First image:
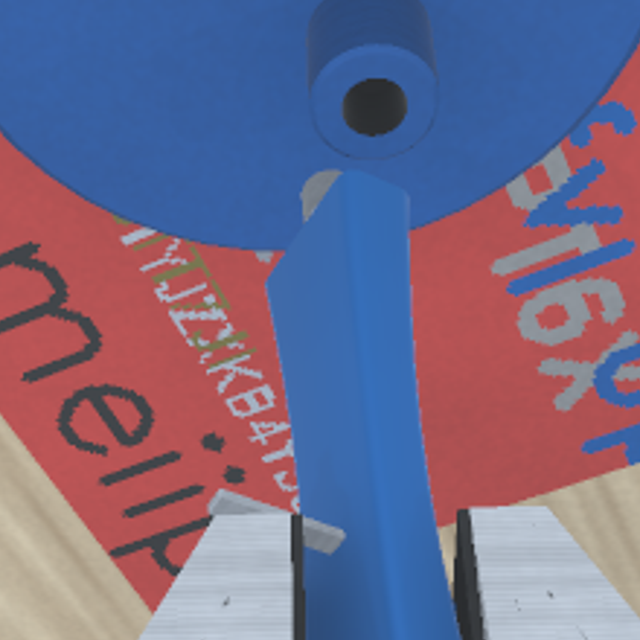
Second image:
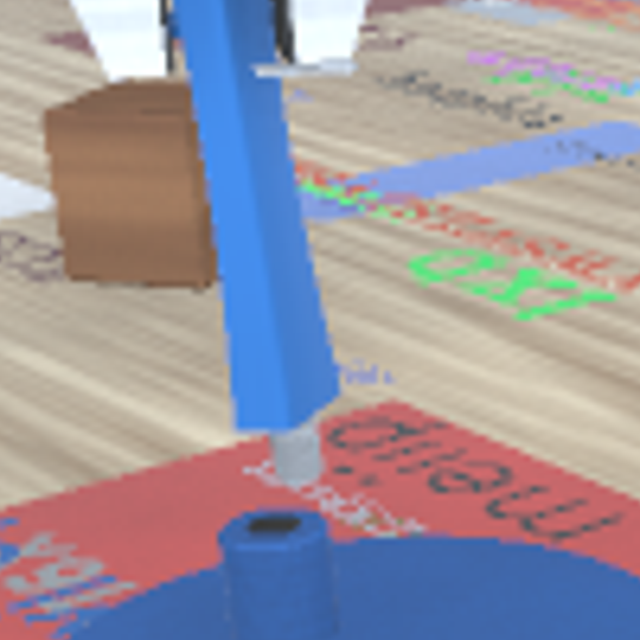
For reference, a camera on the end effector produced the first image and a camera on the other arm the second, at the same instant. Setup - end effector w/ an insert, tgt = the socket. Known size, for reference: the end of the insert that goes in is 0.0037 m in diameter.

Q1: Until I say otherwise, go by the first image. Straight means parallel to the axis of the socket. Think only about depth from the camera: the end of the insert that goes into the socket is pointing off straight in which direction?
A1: Toward the camera
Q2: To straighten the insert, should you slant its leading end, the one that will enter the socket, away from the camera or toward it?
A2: away
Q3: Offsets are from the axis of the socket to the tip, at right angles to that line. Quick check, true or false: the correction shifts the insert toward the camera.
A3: True
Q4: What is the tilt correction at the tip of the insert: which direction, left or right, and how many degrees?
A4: Right, 1.9°
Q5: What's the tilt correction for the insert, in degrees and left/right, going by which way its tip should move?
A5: 1.9° right
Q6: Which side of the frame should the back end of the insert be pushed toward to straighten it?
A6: Left
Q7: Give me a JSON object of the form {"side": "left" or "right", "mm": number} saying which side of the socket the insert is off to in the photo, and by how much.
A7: {"side": "left", "mm": 3}
